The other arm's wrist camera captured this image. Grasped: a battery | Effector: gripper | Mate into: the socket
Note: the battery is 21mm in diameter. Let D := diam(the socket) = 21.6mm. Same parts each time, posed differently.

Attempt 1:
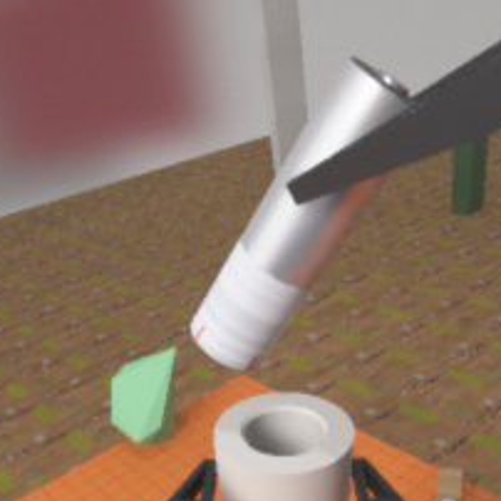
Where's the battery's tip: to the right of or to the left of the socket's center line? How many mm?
14 mm left
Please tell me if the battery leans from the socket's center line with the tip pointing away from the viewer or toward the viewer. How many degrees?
7° away
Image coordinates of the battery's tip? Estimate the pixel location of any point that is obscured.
(227, 343)
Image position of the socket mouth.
(284, 429)
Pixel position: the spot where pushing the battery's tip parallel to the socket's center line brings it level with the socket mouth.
(231, 408)

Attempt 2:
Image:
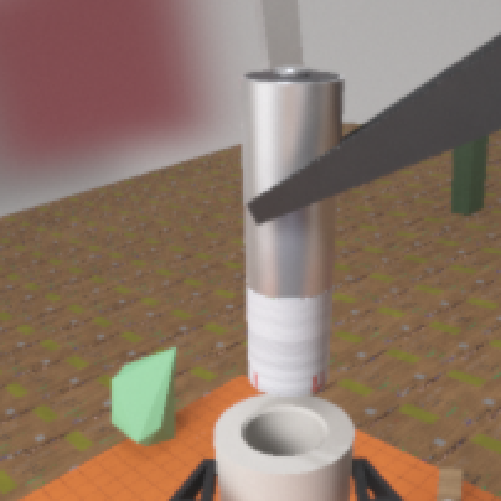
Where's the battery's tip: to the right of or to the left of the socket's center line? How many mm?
1 mm right
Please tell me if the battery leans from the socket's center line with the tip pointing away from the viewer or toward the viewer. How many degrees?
1° away
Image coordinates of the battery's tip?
(288, 376)
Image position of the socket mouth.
(284, 429)
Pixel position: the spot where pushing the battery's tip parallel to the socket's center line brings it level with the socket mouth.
(288, 413)

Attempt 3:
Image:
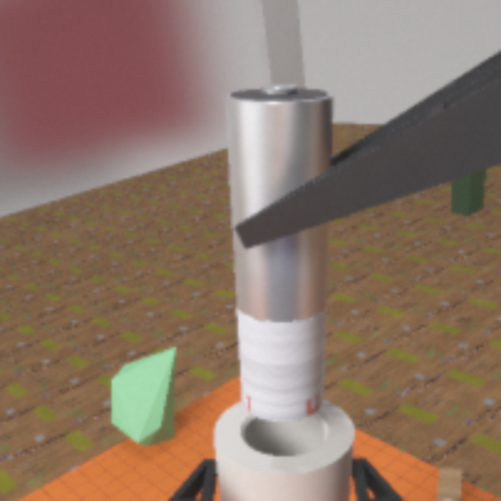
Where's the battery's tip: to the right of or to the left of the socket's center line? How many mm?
0 mm
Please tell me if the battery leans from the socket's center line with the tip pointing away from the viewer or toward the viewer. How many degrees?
0°
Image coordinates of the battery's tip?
(282, 399)
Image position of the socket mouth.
(284, 429)
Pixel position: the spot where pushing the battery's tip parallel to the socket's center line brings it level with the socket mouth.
(283, 429)
